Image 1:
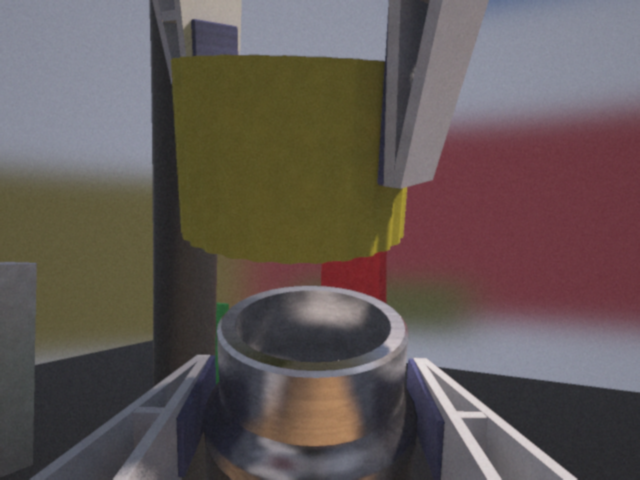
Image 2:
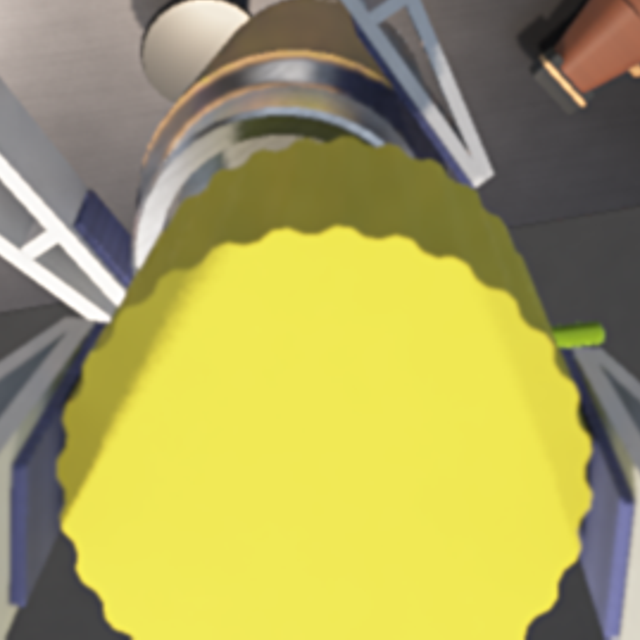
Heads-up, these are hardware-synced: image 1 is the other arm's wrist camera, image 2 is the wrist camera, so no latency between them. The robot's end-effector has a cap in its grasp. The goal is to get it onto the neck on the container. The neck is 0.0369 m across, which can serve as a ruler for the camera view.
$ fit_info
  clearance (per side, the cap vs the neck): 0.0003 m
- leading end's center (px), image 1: (293,227)
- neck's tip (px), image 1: (313,320)
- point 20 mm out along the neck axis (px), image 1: (315,221)
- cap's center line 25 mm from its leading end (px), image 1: (295,93)
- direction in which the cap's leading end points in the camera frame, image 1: [-0.03, 0.96, 0.29]
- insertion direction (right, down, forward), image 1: [-0.03, 0.96, 0.29]
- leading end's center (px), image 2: (335,332)
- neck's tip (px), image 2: (284,258)
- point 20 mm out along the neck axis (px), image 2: (270,324)
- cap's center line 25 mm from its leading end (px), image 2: (327,453)
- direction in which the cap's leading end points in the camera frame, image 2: [-0.01, -0.17, 0.98]
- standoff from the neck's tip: 17.4 mm
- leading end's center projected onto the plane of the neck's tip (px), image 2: (338,274)
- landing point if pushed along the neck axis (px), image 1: (292,308)
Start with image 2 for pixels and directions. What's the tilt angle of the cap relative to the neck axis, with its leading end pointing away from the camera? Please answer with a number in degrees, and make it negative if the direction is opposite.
0
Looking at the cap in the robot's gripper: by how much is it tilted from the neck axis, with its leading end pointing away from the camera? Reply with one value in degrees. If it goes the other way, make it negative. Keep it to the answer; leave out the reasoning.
0
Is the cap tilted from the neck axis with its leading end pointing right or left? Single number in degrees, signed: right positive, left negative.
0
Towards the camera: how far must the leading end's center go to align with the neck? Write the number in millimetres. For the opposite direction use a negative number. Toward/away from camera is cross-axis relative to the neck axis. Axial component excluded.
1.1
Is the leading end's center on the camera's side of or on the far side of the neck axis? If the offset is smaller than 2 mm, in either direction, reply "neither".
neither
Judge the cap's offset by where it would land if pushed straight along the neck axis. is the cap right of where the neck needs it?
yes
